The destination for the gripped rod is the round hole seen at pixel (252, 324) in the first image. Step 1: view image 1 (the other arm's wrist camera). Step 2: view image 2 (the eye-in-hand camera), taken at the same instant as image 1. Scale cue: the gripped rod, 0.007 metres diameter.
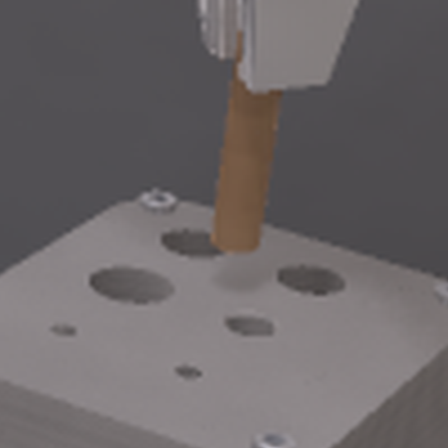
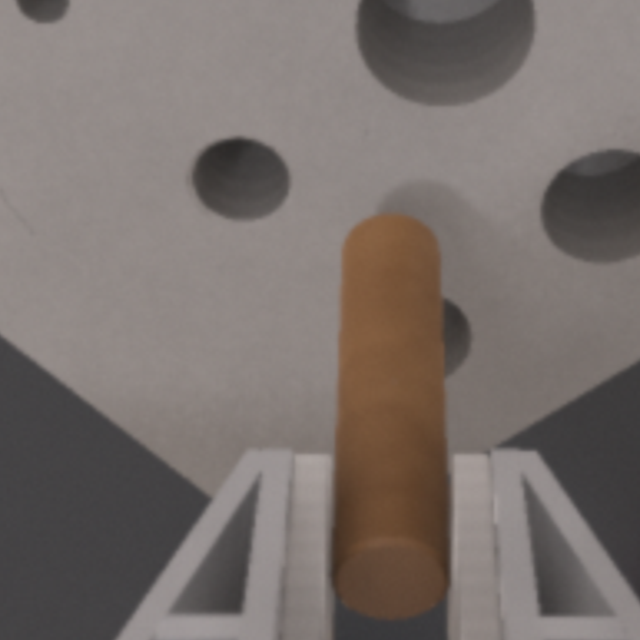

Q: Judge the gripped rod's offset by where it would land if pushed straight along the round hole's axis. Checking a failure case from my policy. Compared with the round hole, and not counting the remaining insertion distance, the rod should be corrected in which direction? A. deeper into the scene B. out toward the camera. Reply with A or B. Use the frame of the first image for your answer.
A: B
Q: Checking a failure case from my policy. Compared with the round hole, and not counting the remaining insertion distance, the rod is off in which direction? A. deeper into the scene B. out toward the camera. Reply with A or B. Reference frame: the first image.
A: A
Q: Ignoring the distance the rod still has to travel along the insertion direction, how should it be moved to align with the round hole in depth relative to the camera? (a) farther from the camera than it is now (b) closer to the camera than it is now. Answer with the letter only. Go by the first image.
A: b
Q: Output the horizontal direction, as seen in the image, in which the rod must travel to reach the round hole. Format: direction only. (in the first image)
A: right
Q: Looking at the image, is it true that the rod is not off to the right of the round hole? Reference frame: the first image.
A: Yes
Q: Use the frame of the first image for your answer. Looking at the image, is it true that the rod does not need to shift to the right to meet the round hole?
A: No
